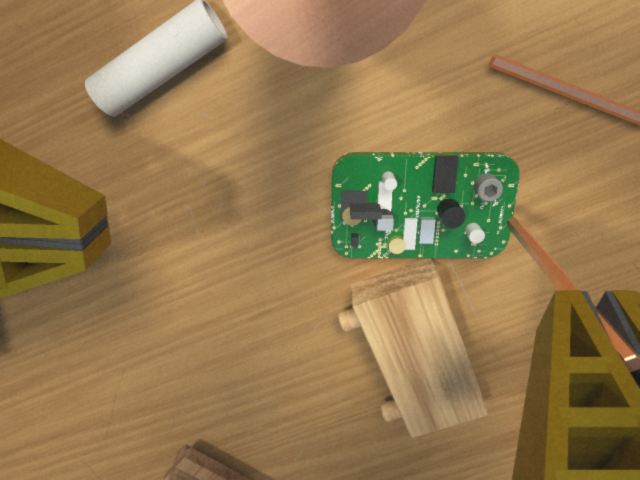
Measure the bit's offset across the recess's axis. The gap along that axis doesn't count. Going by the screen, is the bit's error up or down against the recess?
The error is down on the screen.
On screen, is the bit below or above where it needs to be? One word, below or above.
below
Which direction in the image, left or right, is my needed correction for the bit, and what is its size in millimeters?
Left, 2.2 mm
